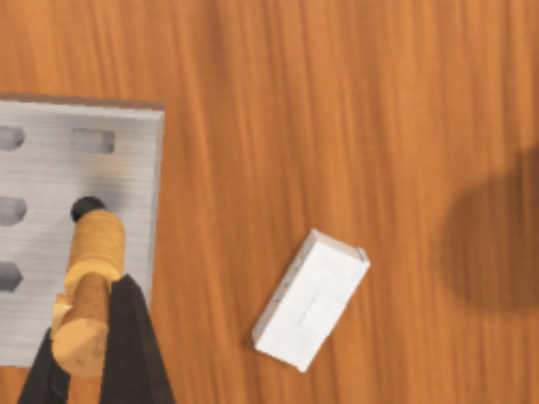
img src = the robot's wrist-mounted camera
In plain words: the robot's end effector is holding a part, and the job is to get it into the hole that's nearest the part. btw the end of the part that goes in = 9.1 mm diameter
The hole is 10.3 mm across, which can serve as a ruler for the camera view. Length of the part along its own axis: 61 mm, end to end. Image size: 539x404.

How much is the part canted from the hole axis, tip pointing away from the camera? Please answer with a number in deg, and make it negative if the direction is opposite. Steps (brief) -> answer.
If it were straight, the part would be seen about 25° from end-on
It's seen about 25° from end-on
Its back end leans 25 - 25 = 0°
Answer: 0
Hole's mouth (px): (89, 213)
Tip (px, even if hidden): (101, 222)
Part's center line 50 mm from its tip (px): (89, 318)
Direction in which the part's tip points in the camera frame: [0.00, -0.26, 0.97]
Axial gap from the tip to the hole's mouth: 5.5 mm
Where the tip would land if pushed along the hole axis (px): (102, 214)
